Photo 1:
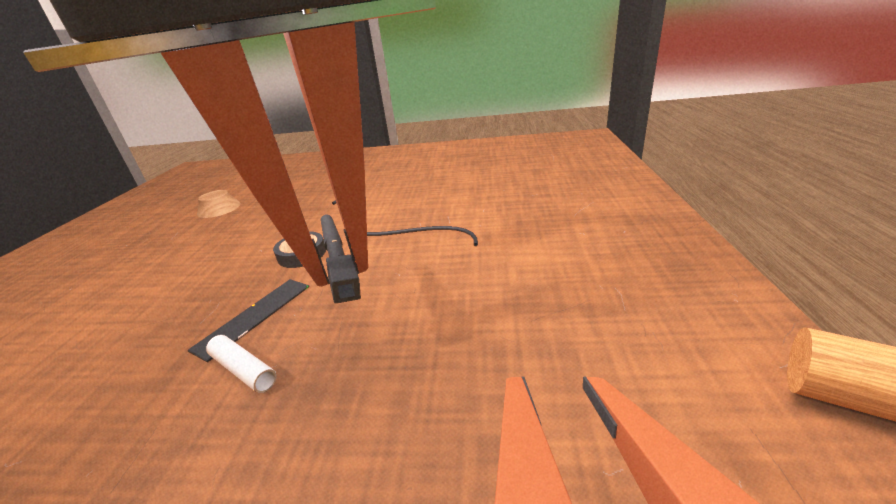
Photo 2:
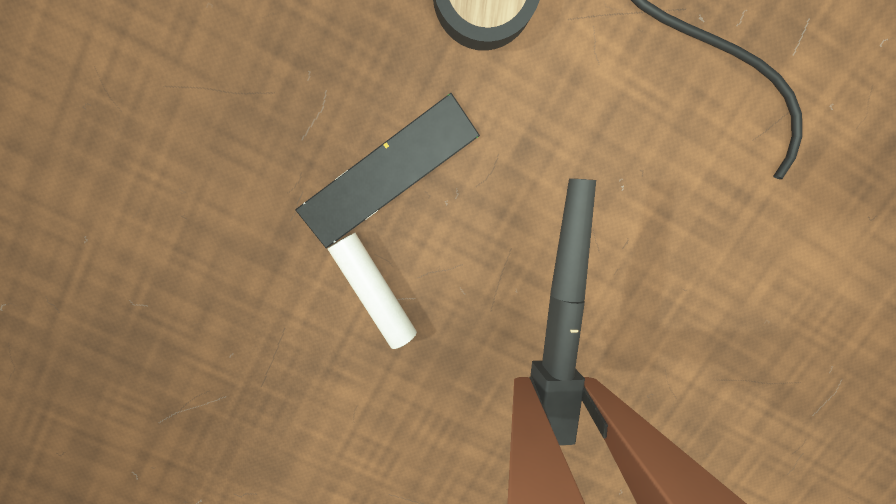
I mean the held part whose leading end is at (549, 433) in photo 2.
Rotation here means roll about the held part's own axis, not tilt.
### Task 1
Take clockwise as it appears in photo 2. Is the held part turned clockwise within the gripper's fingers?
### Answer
No
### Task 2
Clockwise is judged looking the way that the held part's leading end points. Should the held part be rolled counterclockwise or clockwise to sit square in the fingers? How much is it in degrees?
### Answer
10° clockwise
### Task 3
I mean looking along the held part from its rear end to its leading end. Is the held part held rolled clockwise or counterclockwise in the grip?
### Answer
Counterclockwise
